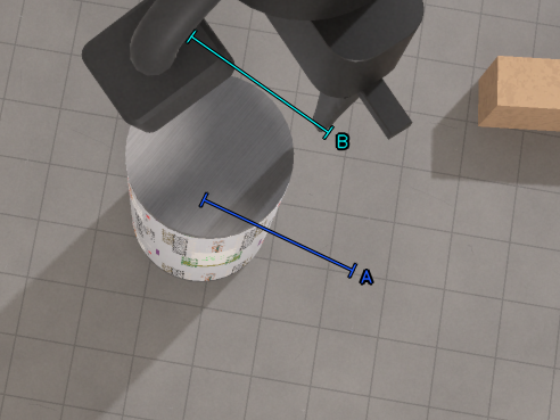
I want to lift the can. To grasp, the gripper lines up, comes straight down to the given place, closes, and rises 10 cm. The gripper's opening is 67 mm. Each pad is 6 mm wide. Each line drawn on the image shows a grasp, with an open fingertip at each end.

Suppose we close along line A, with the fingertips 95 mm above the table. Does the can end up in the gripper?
No
